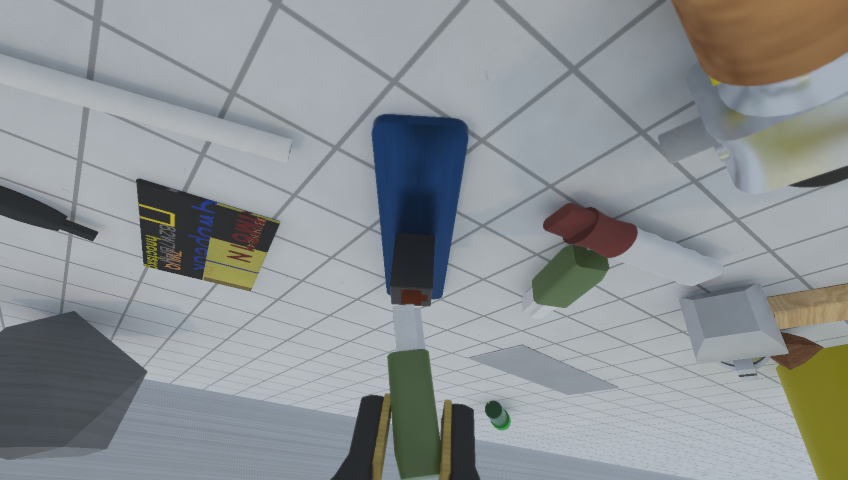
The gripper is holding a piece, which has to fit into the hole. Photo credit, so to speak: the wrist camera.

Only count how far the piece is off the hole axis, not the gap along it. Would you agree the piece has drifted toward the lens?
Yes
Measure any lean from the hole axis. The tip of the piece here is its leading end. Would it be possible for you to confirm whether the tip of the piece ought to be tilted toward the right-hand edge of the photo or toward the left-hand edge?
It ought to be tilted toward the right-hand edge.
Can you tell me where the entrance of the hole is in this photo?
(411, 297)
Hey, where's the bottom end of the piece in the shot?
(403, 312)
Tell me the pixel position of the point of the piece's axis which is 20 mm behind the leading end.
(409, 374)
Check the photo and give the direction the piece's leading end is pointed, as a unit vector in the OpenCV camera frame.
[-0.12, -0.84, 0.53]
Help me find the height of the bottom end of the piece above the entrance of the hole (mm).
7.7
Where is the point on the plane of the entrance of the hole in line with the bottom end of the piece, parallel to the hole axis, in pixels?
(405, 290)
